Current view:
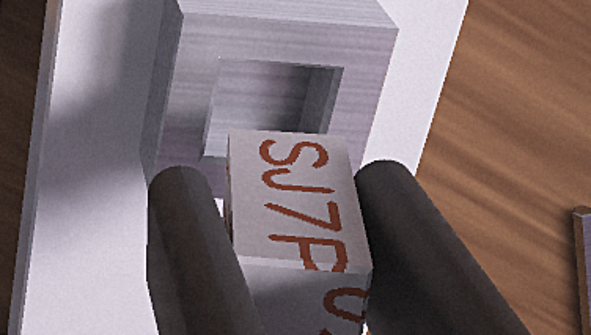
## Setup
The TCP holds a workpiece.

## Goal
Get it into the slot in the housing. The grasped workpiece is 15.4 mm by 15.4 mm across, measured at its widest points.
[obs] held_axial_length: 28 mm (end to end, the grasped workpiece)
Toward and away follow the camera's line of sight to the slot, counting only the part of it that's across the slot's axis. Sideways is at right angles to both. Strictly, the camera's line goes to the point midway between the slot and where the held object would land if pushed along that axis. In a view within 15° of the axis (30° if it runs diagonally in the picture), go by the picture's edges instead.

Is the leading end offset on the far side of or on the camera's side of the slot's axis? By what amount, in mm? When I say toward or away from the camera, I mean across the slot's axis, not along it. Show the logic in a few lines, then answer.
Leading end at [280, 175], slot at [269, 116]
Gap along the axis ≈ 10.0 mm
Pushed straight in, it lands at [264, 137]
Its miss has a component of 17.9 px away from the camera
Scale that way ≈ 5.63 px/mm
Offset = 17.9 / 5.63 = 3.2 mm
Answer: 3.2 mm to the far side

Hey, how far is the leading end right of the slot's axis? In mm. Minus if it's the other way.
-1.9

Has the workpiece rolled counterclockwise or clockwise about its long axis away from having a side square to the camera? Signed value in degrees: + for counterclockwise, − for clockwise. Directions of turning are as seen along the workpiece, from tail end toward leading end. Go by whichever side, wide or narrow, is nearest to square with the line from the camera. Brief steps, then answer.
Across its leading end, its midline runs from [229, 171] to [332, 179]
Square to the camera, that would run from [229, 178] to [333, 171]
So it's rolled about 10° clockwise
Answer: -10

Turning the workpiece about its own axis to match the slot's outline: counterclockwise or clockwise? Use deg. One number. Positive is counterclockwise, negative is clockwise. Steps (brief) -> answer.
Across its leading end, its midline runs from [229, 171] to [332, 179]
Matched to the slot, that would run from [230, 166] to [331, 184]
So it's rolled about 7° counterclockwise
Answer: -7
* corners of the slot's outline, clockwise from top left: [224, 63], [336, 71], [312, 166], [204, 158]
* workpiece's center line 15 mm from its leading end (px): [288, 243]
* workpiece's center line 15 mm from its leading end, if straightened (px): [309, 242]
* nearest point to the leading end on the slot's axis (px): [286, 153]
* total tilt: 10 degrees
